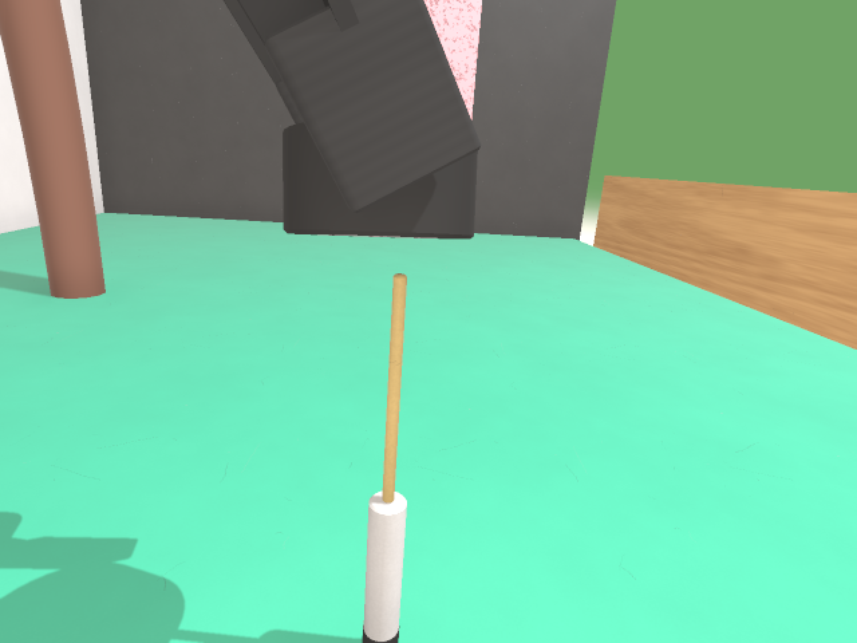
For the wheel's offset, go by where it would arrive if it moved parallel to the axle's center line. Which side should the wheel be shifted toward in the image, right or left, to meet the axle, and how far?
Right, 5.0 mm
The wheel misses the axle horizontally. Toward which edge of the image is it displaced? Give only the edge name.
left
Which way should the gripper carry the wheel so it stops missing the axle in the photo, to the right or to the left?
It should carry it to the right.
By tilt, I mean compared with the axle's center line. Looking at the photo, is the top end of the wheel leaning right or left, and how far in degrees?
Left, 2°
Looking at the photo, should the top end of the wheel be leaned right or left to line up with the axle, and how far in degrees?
Right, 2°
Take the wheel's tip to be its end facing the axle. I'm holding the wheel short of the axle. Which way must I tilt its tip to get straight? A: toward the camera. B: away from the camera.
B
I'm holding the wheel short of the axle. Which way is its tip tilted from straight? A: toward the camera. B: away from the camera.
A
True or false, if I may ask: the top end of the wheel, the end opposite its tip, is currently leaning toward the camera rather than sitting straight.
False
